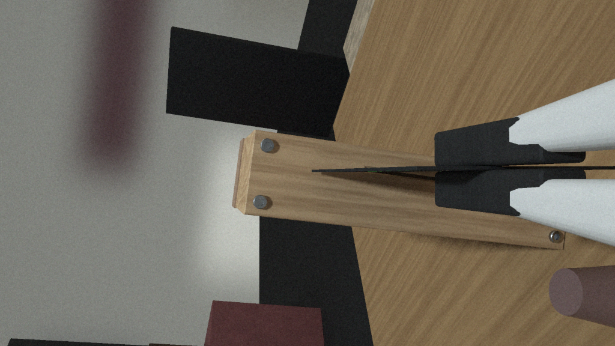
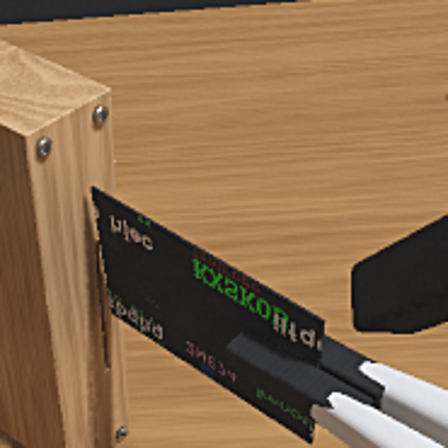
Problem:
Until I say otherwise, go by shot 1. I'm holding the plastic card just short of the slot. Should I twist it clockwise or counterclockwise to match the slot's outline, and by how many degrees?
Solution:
Clockwise, 8 degrees.
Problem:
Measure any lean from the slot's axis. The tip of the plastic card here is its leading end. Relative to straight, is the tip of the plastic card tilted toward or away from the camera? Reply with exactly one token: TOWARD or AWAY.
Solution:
TOWARD
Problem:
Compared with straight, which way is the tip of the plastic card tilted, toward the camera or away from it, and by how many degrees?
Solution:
Toward the camera, 3°
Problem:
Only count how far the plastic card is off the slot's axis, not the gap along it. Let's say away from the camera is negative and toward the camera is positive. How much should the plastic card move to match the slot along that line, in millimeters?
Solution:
-23 mm
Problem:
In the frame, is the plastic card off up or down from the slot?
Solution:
up
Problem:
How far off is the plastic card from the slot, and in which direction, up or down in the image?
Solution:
3 mm up
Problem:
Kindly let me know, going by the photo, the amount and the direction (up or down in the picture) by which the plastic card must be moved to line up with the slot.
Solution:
Down, 3 mm
